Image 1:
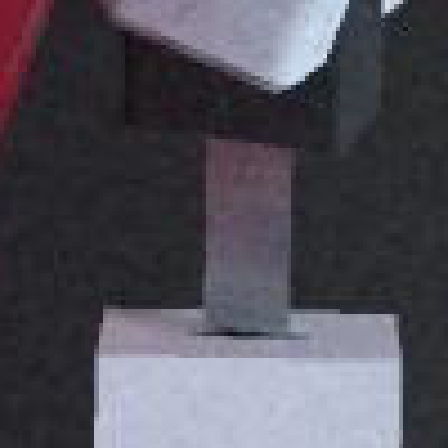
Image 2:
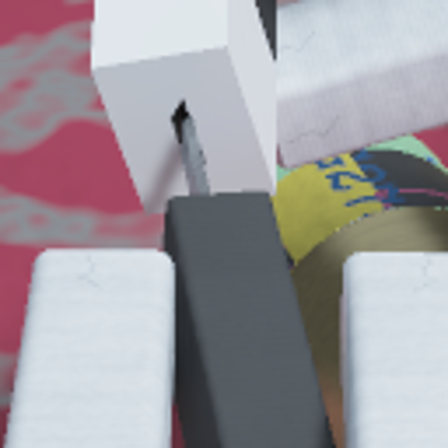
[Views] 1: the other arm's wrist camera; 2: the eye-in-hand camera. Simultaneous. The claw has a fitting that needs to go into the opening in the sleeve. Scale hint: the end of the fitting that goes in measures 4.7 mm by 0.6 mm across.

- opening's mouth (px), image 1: [249, 334]
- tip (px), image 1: [248, 327]
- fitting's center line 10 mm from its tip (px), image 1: [251, 152]
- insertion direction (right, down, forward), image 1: [-0.02, 0.99, 0.16]
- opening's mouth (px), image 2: [185, 132]
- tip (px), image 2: [185, 136]
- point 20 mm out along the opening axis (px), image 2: [178, 347]
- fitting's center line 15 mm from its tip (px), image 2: [220, 286]
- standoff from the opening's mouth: 0.3 mm
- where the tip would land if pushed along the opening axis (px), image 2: [185, 133]
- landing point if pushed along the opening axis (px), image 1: [247, 334]
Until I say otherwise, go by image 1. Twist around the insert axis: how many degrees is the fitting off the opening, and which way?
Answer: 18°, clockwise
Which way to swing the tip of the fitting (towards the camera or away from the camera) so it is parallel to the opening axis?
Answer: towards
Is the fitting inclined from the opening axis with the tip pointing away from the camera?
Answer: yes
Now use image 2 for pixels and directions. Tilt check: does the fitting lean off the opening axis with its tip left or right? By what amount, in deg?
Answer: 10° left
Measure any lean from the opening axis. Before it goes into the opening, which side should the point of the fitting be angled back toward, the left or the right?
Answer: It should be angled back toward the right.
